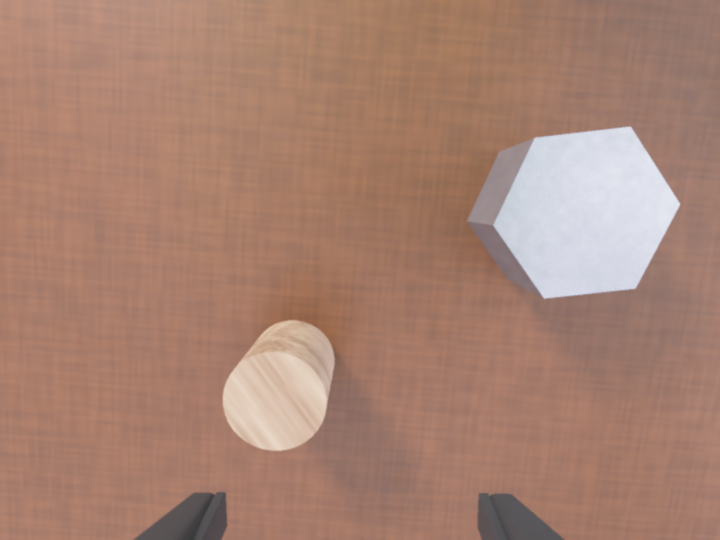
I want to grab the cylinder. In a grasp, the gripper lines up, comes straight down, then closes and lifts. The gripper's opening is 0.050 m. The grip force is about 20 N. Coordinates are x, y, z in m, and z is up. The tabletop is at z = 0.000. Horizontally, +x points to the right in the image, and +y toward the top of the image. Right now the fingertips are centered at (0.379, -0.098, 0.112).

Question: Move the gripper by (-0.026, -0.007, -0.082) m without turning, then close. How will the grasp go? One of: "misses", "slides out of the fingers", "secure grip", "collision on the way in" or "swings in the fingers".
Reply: secure grip

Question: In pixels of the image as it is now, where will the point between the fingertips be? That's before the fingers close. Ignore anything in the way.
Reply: (288, 381)

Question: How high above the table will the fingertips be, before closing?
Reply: 0.030 m

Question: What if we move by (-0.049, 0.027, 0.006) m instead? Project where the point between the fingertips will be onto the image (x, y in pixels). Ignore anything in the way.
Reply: (76, 389)

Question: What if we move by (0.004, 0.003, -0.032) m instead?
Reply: (370, 420)

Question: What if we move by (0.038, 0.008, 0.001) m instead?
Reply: (544, 476)
